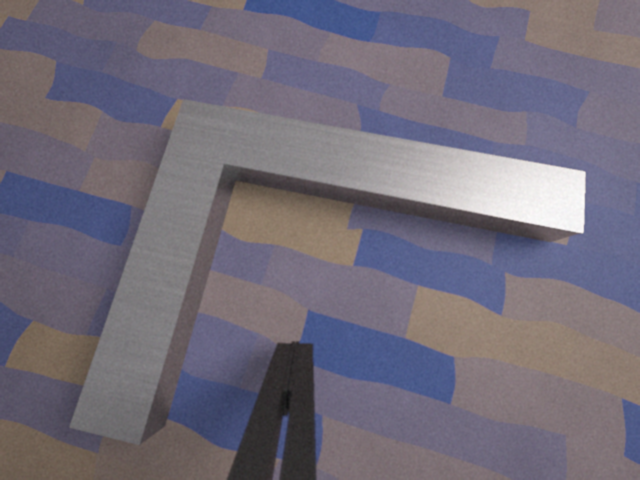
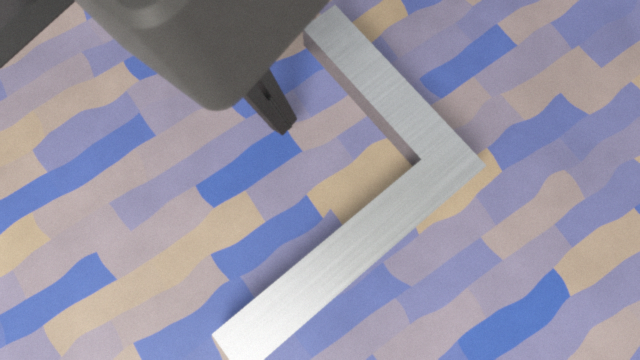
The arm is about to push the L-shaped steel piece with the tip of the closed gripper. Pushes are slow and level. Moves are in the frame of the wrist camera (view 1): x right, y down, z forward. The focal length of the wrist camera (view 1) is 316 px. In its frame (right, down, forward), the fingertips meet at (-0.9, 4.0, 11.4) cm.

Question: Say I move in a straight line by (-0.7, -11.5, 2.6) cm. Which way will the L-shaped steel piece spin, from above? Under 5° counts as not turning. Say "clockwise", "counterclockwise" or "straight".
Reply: straight

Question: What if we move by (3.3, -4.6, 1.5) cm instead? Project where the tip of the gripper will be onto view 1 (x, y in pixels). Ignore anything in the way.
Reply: (379, 226)

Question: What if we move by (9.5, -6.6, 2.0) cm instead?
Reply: (524, 180)

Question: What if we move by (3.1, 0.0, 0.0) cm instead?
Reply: (380, 352)
